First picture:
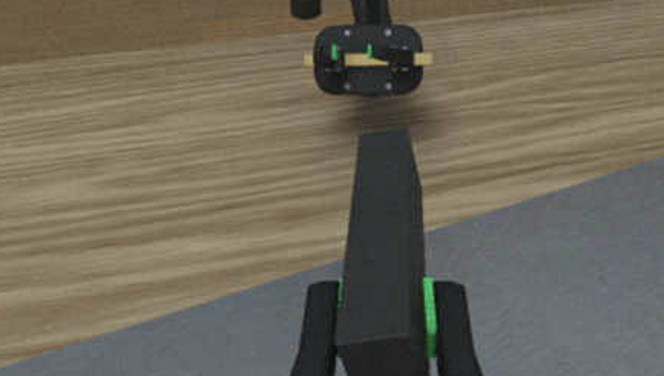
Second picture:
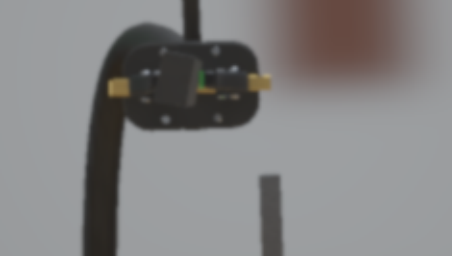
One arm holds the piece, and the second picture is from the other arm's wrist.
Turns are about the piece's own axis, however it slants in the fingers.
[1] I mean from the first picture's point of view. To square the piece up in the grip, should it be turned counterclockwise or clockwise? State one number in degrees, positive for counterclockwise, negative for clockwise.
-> -12

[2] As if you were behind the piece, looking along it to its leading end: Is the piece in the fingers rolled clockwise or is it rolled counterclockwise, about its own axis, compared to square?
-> counterclockwise

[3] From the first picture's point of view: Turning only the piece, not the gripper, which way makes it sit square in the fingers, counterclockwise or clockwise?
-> clockwise

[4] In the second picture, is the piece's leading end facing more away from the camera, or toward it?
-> toward

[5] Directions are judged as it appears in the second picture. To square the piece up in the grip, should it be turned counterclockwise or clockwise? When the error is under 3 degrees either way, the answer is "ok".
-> counterclockwise
